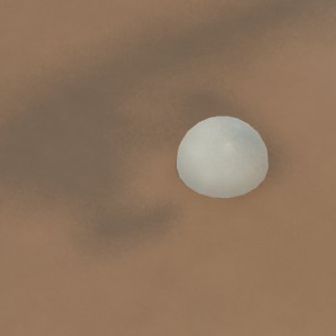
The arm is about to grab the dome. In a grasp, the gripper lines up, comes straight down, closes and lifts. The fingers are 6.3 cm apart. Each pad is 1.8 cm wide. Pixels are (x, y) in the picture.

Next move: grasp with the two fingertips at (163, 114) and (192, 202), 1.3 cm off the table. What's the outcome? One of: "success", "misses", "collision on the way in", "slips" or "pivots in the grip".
slips
